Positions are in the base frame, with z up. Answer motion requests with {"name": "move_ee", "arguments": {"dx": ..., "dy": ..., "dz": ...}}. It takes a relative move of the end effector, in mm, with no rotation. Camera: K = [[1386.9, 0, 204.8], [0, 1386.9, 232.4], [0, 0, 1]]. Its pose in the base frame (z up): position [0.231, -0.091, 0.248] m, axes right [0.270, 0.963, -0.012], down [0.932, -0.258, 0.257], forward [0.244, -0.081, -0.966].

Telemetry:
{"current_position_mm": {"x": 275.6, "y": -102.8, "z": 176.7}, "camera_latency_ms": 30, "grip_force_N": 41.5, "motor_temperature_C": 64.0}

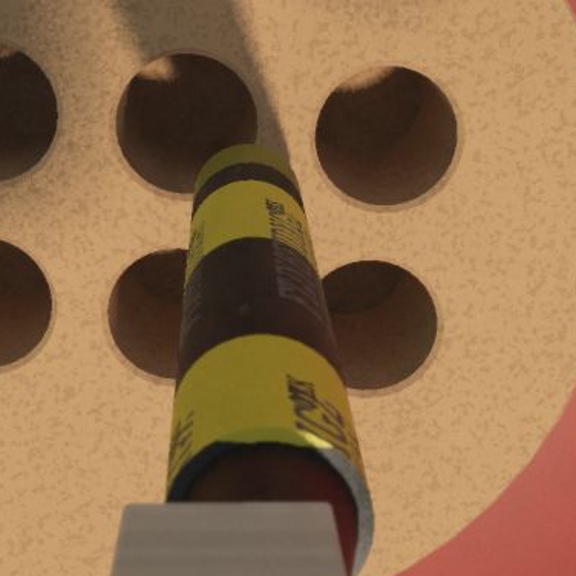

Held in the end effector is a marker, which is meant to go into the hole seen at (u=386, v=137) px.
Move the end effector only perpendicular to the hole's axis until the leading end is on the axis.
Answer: {"name": "move_ee", "arguments": {"dx": -1.0, "dy": 22.3, "dz": 0.0}}
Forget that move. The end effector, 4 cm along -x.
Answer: {"name": "move_ee", "arguments": {"dx": -40.0, "dy": 0.0, "dz": 0.0}}
